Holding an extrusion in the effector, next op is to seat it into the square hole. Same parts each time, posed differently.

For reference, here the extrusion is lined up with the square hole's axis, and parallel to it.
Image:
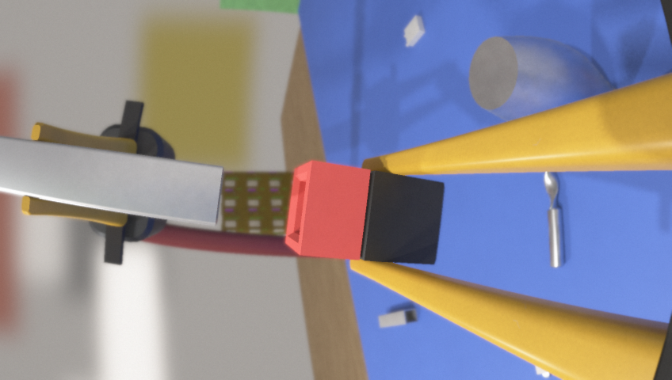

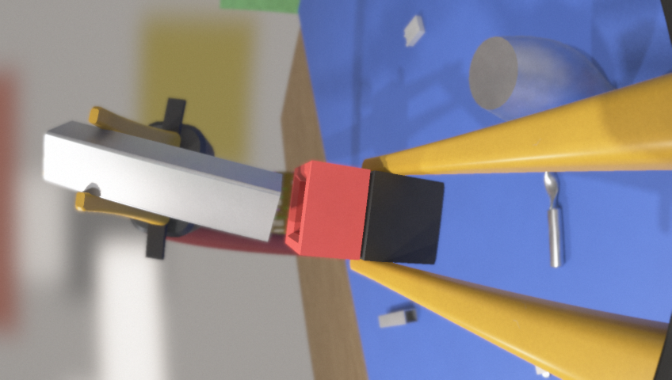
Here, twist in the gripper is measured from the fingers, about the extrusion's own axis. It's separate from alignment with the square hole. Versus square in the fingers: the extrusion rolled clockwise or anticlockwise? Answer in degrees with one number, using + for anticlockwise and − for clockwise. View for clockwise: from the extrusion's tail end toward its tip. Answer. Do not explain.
-24
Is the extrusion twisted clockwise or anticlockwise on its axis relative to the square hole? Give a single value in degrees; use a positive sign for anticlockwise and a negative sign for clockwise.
-25
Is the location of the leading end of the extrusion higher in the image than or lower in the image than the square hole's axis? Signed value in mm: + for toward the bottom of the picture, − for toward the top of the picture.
+1.1
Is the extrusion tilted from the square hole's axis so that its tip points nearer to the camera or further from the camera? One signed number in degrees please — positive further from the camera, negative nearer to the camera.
-3
